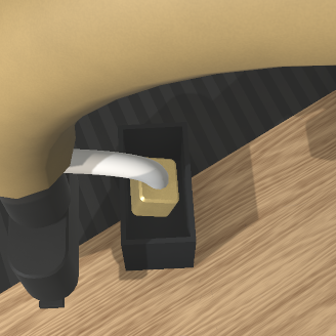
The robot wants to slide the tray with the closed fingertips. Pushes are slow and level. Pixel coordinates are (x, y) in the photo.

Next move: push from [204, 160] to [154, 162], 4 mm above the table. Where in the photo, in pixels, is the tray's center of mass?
[156, 199]

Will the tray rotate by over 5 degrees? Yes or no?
Yes
